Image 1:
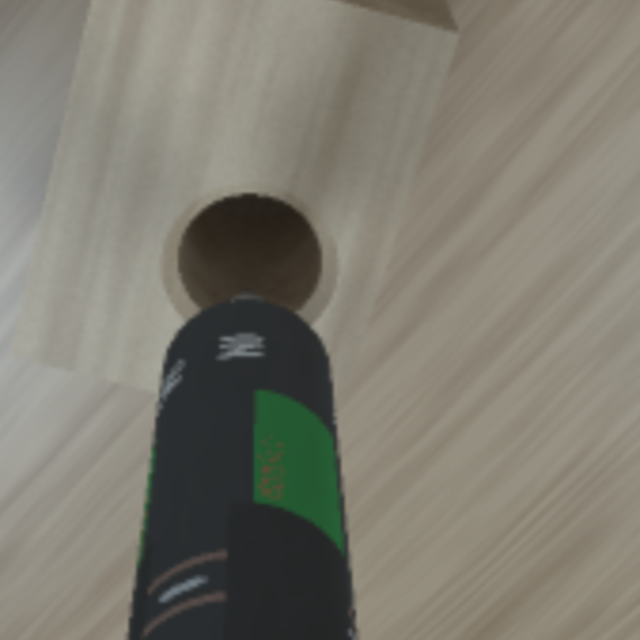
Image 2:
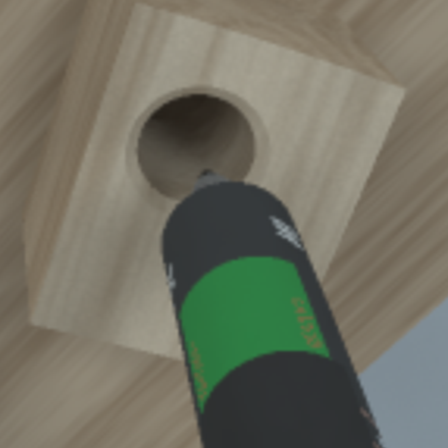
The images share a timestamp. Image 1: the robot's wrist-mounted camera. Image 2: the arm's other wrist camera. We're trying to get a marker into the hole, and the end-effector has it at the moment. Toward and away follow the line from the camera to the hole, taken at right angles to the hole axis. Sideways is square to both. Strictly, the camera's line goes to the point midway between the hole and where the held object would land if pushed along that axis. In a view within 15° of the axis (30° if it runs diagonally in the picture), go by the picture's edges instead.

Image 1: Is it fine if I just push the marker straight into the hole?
Yes. It's lined up and straight, so guide it straight in.

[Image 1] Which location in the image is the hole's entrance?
(249, 267)

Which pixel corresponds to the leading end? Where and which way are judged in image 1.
(248, 296)

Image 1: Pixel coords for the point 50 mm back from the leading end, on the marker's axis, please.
(244, 503)

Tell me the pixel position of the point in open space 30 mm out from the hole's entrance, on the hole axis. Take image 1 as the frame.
(242, 374)

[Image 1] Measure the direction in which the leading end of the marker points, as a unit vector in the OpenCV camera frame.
[0.01, -0.33, 0.94]

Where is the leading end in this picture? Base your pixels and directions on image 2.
(206, 175)

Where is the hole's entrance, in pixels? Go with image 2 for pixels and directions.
(198, 154)

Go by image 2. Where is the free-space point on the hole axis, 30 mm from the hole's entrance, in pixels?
(231, 234)

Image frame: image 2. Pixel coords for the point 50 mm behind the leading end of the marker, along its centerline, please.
(262, 348)

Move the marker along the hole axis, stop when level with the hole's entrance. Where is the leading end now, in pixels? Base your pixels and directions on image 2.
(198, 153)

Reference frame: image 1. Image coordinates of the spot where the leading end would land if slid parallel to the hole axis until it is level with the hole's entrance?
(249, 268)
